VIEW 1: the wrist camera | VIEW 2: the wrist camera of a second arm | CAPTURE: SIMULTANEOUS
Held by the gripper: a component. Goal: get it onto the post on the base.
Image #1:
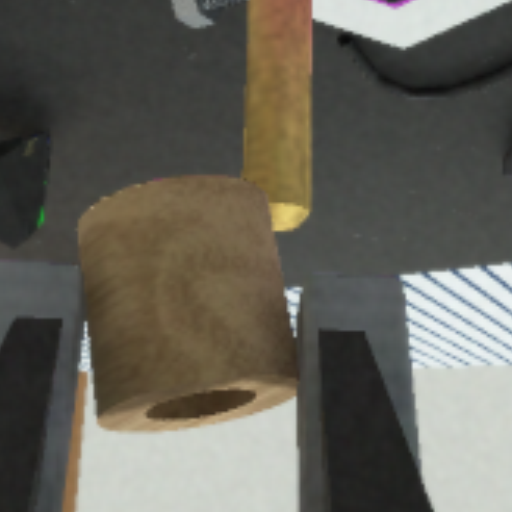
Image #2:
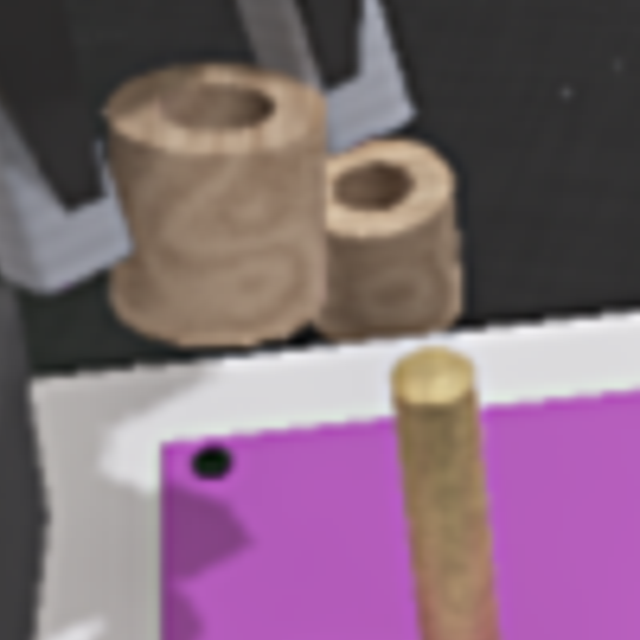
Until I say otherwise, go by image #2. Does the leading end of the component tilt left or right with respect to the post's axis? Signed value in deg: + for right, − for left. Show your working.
Leading end at (219, 297)
10 mm back along its center line: (218, 192)
If it were straight, that would be at (205, 205)
The difference has a component of 14.2 px right
At about 12.01 px/mm, that's 14.2 / 12.01 = 1.2 mm
Its back end leans asin(1.2 / 10) = 7° that way, so its leading end points left
Final answer: -7
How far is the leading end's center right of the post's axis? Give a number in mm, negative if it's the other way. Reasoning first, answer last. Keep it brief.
Leading end at (219, 297), post at (431, 361)
Gap along the axis ≈ 3.2 mm
Pushed straight on, it lands at (223, 326)
Its miss has a component of 200.9 px left
Scale that way ≈ 11.76 px/mm
Offset = 200.9 / 11.76 = 17.1 mm
Final answer: -17.1
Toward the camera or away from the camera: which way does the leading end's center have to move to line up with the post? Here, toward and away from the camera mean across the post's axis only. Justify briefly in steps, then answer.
Image #2: leading end at (219, 297), post at (431, 361)
Image #1: leading end at (173, 212), post at (275, 225)
Let g be the gap along the axis, d the offset away from image #2's camera, and s the offset to the right in image #2
s ≈ -17.1 mm
In image #2 it looks 7.4 mm out along the axis: 0.76 g + 0.65 d + 0.03 s = 7.4
In image #1 it looks -0.9 mm out along the axis: 0.97 g - 0.21 d + 0.14 s = -0.9
Solving: g = 3.3 mm, d = 8.3 mm
Final answer: toward
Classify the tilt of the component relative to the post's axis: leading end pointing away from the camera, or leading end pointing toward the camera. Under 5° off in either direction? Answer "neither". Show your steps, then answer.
Leading end at (219, 297)
10 mm back along its center line: (218, 192)
If it were straight, that would be at (205, 205)
The difference has a component of 13.6 px away from the camera
At about 7.17 px/mm, that's 13.6 / 7.17 = 1.9 mm
Its back end leans asin(1.9 / 10) = 11° that way, so its leading end points toward the camera
Final answer: toward
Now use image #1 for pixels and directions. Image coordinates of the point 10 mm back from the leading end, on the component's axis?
(188, 316)
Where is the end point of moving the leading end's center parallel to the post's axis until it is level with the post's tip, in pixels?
(175, 179)
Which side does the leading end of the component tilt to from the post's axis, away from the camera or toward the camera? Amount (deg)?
6° away
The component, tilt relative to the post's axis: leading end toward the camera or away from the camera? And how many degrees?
6° away
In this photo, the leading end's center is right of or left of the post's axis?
left
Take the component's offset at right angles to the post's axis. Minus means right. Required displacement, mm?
-10.4 mm
